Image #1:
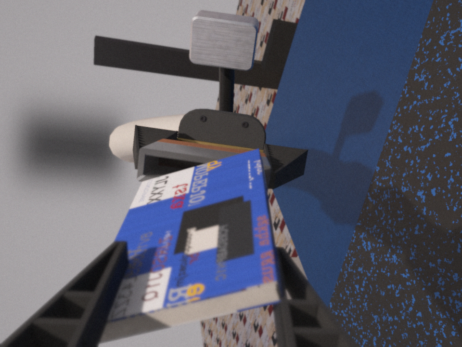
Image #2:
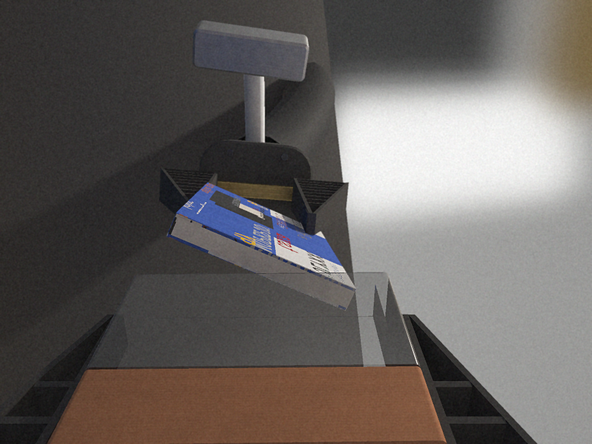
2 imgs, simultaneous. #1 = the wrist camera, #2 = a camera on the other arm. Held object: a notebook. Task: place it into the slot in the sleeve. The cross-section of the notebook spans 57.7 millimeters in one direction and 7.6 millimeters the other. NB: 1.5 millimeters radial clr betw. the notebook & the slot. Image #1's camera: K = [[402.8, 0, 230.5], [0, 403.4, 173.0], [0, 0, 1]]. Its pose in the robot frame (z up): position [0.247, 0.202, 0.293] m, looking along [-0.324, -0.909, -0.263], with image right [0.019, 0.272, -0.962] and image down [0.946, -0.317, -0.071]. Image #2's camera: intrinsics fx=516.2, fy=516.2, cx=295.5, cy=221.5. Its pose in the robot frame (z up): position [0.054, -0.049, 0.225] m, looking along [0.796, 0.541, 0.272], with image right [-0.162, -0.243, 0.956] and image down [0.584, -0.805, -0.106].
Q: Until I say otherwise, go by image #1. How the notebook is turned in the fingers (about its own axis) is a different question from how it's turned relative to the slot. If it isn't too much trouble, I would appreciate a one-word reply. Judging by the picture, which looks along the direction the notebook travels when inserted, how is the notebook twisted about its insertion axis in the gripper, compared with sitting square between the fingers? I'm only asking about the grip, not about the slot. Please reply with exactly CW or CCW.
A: CCW
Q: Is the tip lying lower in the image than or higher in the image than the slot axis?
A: Higher
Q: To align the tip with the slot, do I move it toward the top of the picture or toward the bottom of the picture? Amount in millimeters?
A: Down, 3 mm
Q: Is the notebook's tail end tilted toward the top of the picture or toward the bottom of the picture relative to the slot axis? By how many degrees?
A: Down, 15°
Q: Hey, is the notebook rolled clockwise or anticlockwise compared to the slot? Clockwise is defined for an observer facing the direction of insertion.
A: Anticlockwise
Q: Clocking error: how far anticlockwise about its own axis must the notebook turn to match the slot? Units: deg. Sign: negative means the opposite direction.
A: -25
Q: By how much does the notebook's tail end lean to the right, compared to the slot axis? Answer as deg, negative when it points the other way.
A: 1
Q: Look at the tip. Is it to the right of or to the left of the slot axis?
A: Right
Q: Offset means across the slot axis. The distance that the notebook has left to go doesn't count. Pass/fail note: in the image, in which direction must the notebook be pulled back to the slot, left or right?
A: Left
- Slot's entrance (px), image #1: (203, 173)
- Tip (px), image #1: (202, 172)
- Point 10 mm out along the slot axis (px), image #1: (201, 177)
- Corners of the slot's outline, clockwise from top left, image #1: (145, 155), (264, 172), (260, 192), (143, 175)
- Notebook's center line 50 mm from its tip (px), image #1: (191, 230)
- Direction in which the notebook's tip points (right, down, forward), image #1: [0.01, -0.42, 0.91]
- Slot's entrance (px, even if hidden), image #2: (262, 300)
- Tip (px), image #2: (263, 263)
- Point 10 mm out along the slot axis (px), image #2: (264, 280)
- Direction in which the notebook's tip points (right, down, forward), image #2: [0.07, 0.17, -0.98]
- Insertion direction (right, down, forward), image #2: [0.02, 0.42, -0.91]
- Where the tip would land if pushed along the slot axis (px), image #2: (261, 289)
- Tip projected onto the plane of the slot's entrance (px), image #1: (204, 167)
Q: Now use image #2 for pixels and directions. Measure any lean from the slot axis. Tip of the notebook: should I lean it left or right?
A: Left.
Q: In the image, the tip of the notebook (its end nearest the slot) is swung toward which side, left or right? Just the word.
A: right
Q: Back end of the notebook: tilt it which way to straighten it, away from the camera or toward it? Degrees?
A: Toward the camera, 15°
